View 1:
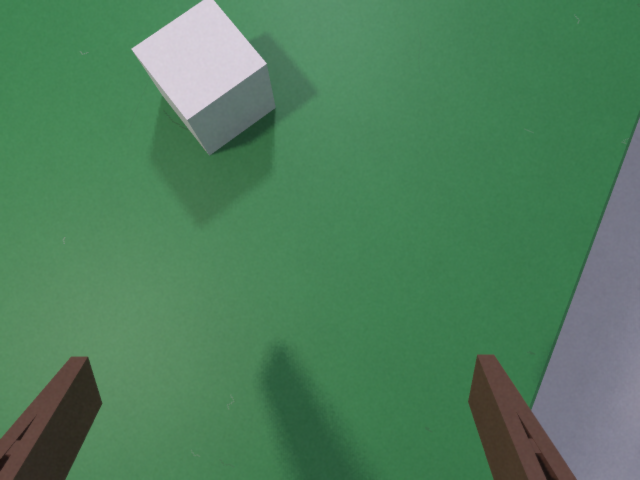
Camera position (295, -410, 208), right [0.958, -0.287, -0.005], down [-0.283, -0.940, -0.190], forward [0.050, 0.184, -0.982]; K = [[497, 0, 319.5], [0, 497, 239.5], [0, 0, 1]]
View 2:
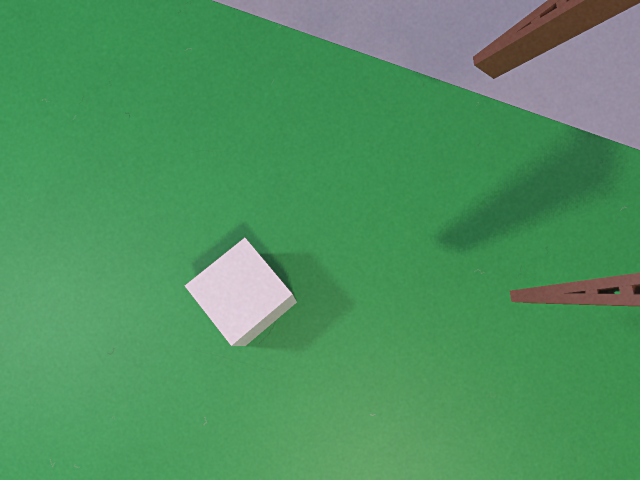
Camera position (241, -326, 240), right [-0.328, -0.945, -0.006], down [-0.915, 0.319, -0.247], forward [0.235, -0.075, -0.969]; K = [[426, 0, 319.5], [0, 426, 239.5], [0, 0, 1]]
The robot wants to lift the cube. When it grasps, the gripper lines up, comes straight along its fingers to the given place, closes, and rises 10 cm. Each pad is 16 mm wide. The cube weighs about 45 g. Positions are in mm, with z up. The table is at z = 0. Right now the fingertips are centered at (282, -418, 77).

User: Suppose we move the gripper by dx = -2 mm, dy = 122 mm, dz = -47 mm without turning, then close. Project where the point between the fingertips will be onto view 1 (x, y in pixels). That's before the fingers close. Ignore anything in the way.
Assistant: (202, 62)

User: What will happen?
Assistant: It's held firmly, and lifts cleanly.

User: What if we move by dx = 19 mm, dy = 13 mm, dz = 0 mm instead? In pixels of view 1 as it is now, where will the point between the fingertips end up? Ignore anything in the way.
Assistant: (341, 309)

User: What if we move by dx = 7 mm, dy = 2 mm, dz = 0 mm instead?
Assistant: (307, 362)

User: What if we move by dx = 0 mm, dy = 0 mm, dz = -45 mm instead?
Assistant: (293, 368)

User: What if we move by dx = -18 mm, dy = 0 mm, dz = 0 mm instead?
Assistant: (213, 401)

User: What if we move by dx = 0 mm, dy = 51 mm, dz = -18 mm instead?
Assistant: (243, 211)

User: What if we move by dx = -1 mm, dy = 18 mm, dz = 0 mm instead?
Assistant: (263, 313)

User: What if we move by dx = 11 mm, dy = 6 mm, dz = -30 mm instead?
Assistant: (320, 342)

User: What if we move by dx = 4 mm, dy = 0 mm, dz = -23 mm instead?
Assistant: (302, 369)
